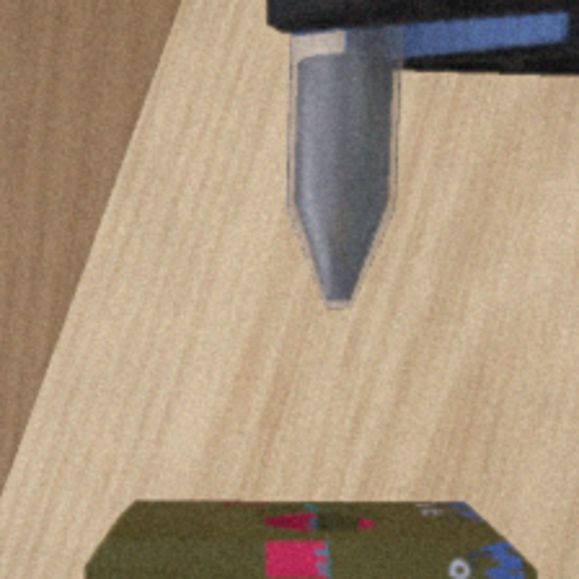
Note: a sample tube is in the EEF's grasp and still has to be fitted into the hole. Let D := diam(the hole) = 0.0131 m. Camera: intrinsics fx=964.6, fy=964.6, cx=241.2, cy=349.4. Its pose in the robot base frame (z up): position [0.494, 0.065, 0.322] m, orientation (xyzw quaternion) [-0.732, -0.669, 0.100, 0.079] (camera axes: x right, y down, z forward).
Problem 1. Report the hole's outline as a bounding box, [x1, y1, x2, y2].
[262, 505, 377, 529]
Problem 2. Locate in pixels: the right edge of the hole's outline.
(377, 517)
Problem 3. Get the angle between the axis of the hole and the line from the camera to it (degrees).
78 degrees
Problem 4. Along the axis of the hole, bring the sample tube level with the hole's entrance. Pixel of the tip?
(336, 522)
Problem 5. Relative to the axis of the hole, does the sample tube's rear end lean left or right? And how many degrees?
right, 1 degree
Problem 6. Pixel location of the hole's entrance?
(319, 516)
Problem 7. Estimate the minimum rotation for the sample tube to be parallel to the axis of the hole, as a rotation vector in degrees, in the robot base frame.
[0, -2, 1]
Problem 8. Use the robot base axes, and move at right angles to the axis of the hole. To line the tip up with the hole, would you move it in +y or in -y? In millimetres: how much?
-y, 2 mm
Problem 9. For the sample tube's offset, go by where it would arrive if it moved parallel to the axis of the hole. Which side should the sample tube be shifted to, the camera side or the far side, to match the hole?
The far side, 3 mm.
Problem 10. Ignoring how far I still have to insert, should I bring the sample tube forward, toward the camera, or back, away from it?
I should bring it back.
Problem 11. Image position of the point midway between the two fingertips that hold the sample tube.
(319, 26)
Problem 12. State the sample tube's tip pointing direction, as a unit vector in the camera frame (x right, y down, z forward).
[-0.02, 1.00, 0.07]
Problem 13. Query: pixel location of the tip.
(337, 308)
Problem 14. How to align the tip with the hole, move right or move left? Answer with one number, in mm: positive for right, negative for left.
-2
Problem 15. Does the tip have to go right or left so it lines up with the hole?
left
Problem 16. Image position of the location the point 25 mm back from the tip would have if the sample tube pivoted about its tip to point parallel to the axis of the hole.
(339, 77)
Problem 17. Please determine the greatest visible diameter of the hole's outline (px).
115 px
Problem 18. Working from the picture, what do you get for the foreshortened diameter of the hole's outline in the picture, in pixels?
24 px
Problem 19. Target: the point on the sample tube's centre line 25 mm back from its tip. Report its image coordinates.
(344, 75)
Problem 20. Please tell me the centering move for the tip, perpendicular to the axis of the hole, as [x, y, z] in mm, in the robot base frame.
[-1.1, -1.7, -3.0]
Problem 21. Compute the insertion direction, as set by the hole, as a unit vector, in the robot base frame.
[0.95, -0.10, -0.29]
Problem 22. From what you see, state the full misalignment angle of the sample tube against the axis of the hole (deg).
2 degrees
